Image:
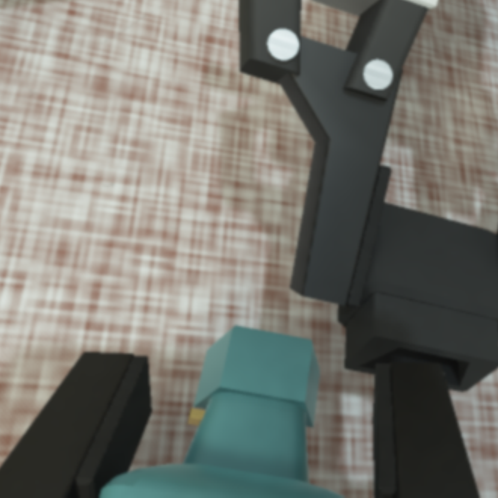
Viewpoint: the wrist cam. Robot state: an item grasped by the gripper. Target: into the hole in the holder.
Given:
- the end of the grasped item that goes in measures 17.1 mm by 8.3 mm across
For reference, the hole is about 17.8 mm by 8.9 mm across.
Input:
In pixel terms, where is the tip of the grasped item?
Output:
(269, 344)

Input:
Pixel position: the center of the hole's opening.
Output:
(422, 366)

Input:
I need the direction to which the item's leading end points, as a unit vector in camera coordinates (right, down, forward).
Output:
[0.08, -0.73, 0.68]

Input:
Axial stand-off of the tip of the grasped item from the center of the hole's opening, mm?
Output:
2 mm

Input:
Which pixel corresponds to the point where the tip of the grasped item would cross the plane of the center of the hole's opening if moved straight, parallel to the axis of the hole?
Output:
(270, 334)

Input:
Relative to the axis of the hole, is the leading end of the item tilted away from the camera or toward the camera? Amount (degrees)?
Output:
1° away

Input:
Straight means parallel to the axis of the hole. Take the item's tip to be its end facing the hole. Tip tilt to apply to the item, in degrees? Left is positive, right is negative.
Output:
+3°

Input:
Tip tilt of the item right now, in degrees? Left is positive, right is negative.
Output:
-3°

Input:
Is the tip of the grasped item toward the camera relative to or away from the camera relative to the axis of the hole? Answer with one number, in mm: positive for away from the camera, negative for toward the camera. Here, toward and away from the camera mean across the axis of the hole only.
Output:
-9

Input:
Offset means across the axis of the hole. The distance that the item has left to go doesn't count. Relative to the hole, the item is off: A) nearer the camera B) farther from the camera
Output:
A

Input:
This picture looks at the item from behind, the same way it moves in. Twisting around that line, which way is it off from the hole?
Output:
Counterclockwise.

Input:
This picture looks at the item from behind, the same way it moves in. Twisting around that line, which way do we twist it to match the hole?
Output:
Clockwise.

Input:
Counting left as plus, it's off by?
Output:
23 mm
